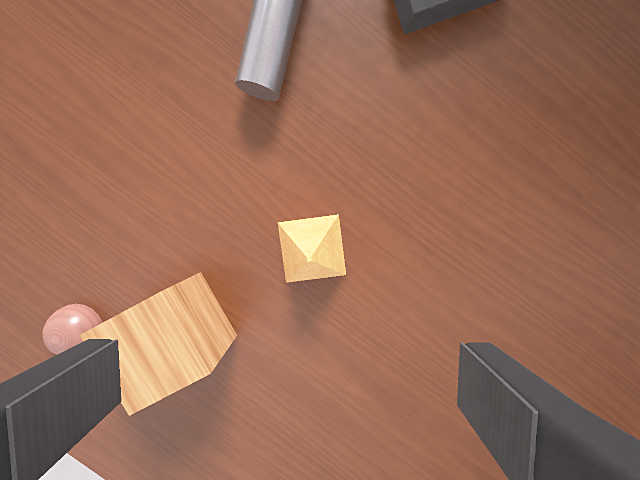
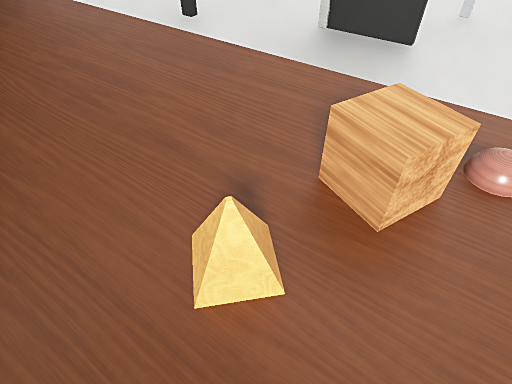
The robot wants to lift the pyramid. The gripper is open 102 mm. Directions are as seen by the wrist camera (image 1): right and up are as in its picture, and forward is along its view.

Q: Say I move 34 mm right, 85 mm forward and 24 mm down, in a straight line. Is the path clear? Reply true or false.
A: true

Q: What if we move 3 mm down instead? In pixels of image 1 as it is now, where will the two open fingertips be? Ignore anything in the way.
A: (120, 379) and (458, 382)

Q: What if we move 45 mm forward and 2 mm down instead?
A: (185, 332) and (412, 334)

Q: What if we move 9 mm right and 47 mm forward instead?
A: (208, 326) and (431, 328)

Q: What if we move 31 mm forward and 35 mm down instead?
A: (170, 424) and (423, 427)
